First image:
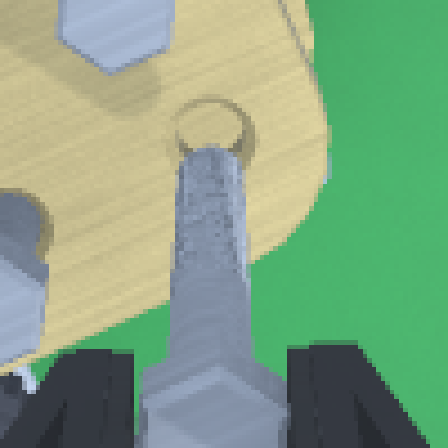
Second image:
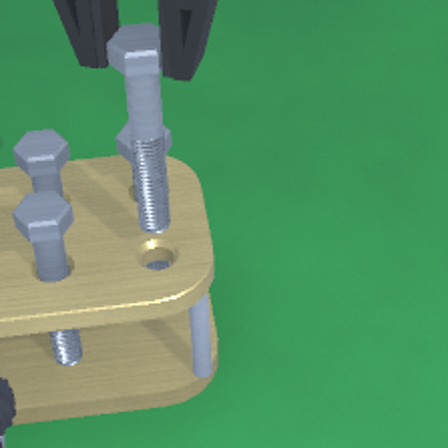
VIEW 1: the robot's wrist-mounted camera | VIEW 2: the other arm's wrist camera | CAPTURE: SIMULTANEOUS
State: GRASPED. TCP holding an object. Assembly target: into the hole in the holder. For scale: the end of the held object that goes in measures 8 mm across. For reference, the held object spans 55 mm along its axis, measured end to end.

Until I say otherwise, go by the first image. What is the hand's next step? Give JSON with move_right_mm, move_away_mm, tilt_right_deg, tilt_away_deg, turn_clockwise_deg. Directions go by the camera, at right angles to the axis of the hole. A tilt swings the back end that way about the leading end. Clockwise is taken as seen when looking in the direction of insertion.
{"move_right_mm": 0.0, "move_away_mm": 0.1, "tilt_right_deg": 0, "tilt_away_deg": 0, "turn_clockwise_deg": 0}
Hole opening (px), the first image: (210, 141)
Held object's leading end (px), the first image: (210, 177)
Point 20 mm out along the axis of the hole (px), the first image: (209, 214)
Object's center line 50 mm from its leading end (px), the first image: (210, 420)
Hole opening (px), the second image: (157, 254)
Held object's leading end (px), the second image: (154, 223)
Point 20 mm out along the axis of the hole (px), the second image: (151, 195)
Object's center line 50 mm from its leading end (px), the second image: (140, 56)
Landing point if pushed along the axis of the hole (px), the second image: (157, 254)
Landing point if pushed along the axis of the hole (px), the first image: (210, 140)
